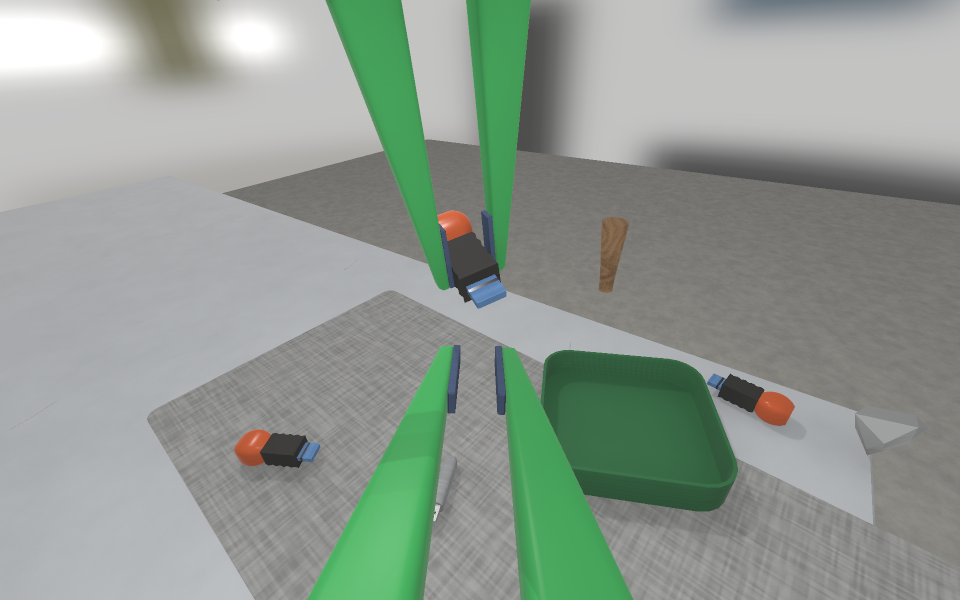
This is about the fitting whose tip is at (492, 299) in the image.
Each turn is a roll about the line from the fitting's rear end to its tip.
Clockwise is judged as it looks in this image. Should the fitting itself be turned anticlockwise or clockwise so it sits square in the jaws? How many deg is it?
6.2° clockwise
